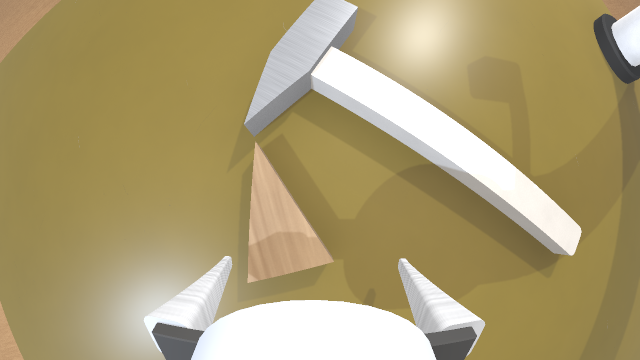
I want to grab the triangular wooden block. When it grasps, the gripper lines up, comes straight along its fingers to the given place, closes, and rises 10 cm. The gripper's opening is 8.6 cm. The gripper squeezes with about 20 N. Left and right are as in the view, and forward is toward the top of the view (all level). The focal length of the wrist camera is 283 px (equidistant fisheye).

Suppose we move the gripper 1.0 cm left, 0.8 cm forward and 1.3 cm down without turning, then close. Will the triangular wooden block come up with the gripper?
Yes.

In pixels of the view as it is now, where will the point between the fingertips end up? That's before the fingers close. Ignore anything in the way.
(296, 245)

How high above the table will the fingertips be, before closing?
0.8 cm
